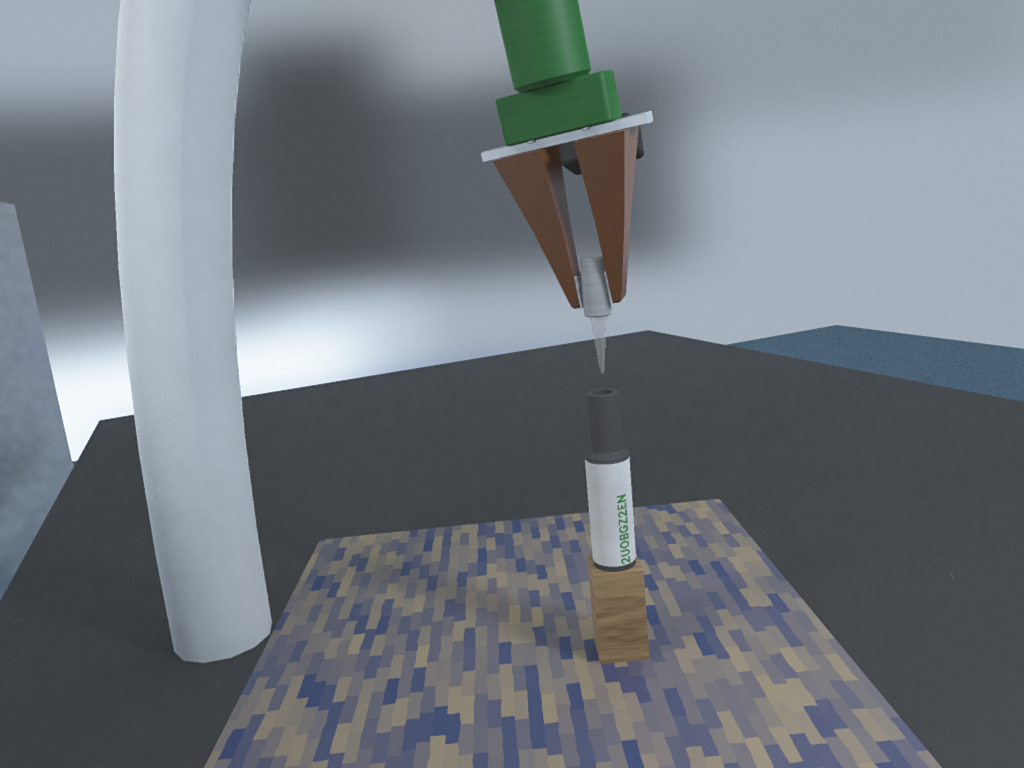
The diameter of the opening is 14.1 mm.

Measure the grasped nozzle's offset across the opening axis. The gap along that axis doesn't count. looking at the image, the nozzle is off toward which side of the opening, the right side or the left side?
the right side
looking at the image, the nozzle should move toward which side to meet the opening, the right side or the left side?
the left side
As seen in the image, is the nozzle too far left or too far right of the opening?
Too far right
